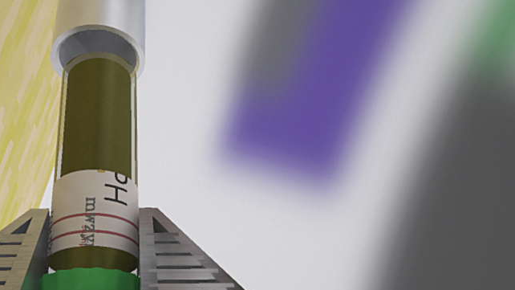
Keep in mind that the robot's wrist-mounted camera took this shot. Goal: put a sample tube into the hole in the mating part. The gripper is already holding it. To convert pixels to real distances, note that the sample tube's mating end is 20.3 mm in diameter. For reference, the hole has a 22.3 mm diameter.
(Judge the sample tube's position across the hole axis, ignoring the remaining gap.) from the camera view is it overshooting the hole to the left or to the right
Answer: to the right

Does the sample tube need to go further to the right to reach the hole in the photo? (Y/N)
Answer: N

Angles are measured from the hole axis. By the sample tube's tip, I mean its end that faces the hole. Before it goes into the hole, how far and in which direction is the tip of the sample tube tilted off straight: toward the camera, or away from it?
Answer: 2° toward the camera

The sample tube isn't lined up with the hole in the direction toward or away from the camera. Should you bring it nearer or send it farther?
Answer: Farther

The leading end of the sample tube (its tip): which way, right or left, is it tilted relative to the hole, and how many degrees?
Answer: Left, 2°
